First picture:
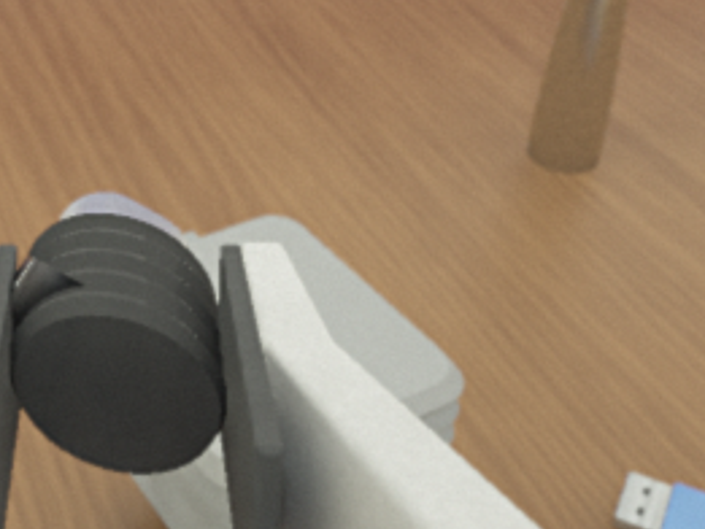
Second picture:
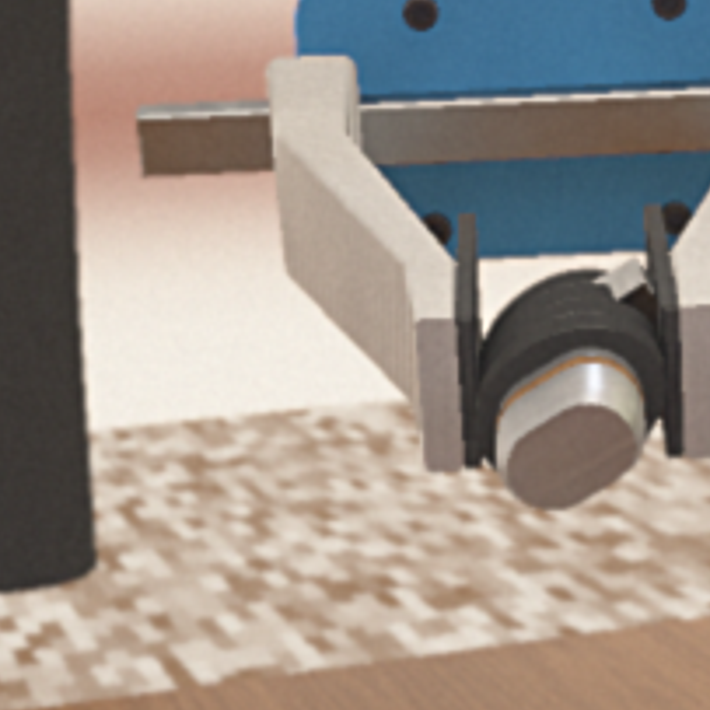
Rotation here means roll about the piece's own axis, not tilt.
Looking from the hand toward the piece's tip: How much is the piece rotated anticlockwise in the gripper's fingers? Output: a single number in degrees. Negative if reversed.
-30.8
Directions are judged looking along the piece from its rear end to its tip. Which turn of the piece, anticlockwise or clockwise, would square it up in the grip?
anticlockwise
